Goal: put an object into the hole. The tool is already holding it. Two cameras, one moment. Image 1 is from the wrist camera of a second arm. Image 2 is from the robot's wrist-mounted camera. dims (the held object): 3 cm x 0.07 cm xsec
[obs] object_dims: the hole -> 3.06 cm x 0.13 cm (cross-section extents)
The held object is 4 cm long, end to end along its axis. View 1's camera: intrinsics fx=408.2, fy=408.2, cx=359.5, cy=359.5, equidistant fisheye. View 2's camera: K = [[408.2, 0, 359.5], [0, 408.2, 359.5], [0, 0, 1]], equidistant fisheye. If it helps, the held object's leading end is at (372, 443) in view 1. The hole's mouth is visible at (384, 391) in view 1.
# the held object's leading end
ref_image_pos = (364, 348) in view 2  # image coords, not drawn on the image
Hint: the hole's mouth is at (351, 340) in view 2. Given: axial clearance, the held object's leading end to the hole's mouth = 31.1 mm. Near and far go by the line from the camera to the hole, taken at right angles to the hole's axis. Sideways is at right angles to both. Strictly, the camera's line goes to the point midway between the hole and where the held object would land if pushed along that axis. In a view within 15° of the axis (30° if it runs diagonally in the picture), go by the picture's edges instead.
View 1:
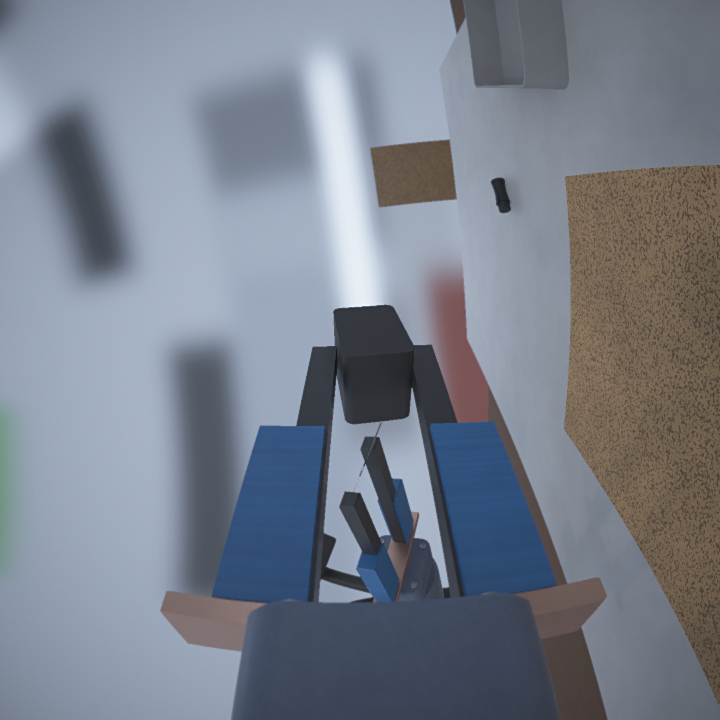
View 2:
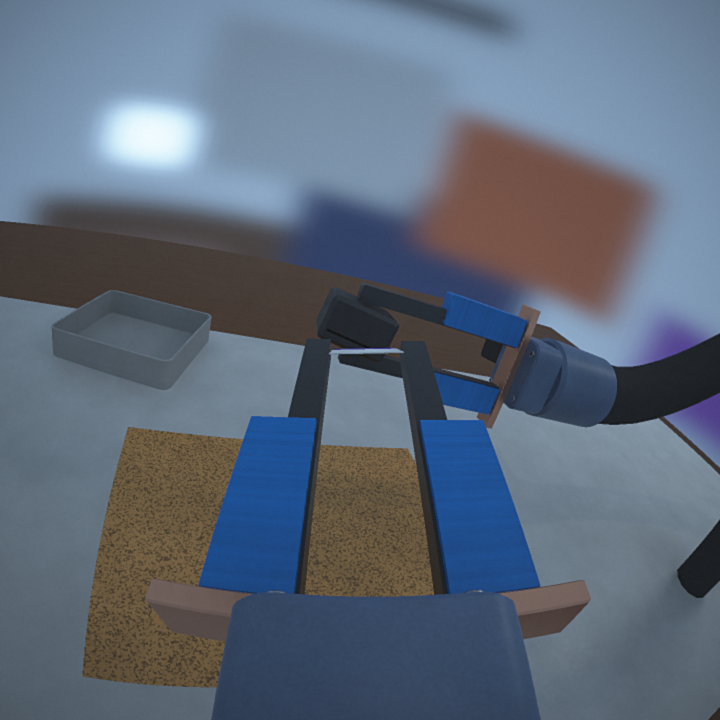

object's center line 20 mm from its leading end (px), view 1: (364, 464)
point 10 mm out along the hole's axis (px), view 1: (384, 408)
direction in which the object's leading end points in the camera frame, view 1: [0.20, -0.72, -0.67]
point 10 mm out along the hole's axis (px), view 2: (353, 345)
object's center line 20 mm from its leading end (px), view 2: (365, 350)
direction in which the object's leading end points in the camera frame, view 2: [-0.01, -0.07, 1.00]
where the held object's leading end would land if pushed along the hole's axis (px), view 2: (357, 332)
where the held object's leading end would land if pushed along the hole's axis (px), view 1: (373, 394)
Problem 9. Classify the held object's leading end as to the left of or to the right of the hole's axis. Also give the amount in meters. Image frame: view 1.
left, 0.0051 m
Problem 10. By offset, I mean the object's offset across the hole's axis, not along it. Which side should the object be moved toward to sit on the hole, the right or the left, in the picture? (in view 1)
right
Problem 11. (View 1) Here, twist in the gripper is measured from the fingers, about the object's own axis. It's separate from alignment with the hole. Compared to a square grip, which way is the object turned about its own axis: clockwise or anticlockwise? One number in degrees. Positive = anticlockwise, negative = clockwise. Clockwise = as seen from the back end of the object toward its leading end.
2
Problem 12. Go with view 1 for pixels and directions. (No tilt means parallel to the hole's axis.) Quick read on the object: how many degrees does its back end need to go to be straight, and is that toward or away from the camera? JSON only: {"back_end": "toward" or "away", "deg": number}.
{"back_end": "toward", "deg": 10}
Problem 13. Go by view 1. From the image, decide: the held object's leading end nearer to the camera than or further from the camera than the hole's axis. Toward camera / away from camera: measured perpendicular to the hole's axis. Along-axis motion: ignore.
nearer
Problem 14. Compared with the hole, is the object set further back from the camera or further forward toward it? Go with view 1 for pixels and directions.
Further forward
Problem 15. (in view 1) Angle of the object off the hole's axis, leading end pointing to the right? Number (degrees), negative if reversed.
12
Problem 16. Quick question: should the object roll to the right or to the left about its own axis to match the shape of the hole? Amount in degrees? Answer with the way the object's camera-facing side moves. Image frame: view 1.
right, 26°
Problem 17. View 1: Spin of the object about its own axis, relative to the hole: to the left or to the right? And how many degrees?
left, 26°
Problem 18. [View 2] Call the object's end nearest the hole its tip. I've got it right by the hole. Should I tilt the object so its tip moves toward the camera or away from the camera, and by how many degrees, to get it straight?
Tip toward the camera, 16°
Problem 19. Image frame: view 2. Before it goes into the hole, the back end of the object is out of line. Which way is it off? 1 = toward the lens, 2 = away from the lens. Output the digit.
1
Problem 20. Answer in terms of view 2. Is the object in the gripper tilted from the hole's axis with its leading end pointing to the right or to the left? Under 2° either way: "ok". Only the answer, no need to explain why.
ok
